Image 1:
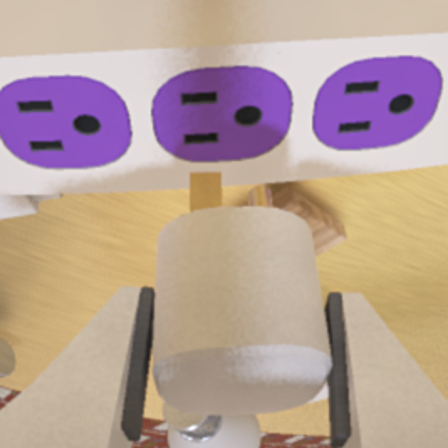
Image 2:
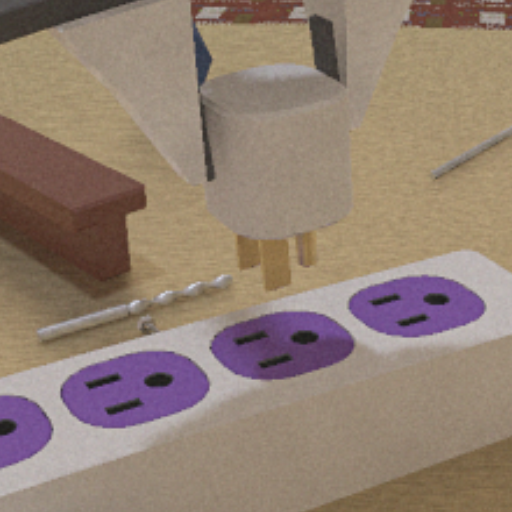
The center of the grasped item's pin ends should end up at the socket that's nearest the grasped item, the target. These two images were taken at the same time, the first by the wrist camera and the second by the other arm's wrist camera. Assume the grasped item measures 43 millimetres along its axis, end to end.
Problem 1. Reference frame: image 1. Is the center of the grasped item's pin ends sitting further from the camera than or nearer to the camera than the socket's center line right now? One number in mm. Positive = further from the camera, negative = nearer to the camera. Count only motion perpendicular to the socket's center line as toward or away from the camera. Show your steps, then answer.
Image 1: tip at (230, 192), socket at (222, 117)
Image 2: tip at (284, 270), socket at (282, 343)
Let g be the gap along the axis, d the offset away from image 1's camera, and s the offset to the right in image 1
s ≈ -0.2 mm
In image 1 it looks 15.7 mm out along the axis: 0.69 g + 0.73 d = 15.7
In image 2 it looks 16.2 mm out along the axis: 0.88 g - 0.41 d + 0.25 s = 16.2
Solving: g = 19.8 mm, d = 2.8 mm
=> 2.8
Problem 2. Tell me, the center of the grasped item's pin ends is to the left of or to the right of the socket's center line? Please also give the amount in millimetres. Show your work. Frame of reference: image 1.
Tip at (230, 192), socket at (222, 117)
Gap along the axis ≈ 19.9 mm
Pushed straight in, it lands at (222, 126)
Its miss has a component of 1.1 px to the left
Scale that way ≈ 4.33 px/mm
Offset = 1.1 / 4.33 = 0.3 mm
=> 0.3 mm left
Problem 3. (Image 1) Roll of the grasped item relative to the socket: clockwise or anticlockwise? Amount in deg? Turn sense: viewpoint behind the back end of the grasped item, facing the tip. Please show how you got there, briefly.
Across its tip, its midline runs from (191, 193) to (270, 191)
Matched to the socket, that would run from (191, 193) to (270, 191)
So it's rolled about 0°
=> 0°
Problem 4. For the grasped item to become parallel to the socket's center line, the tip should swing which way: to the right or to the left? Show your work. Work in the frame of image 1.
Tip at (230, 192)
30 mm back along its center line: (238, 320)
If it were straight, that would be at (247, 320)
The difference has a component of 8.9 px to the left
At about 5.7 px/mm, that's 8.9 / 5.7 = 1.6 mm
Its back end leans asin(1.6 / 30) = 3° that way, so its tip points to the right
=> left
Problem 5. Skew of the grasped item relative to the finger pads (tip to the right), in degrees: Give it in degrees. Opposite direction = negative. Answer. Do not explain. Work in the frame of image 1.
-5
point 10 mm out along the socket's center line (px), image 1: (226, 149)
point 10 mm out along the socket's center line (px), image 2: (280, 305)
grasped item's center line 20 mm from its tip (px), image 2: (277, 188)
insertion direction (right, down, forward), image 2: [-0.05, 0.85, 0.52]
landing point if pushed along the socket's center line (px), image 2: (287, 348)
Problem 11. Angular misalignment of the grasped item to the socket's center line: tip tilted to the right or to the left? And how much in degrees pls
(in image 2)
3° right
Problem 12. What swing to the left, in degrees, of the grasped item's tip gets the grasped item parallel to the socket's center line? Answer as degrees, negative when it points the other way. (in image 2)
3
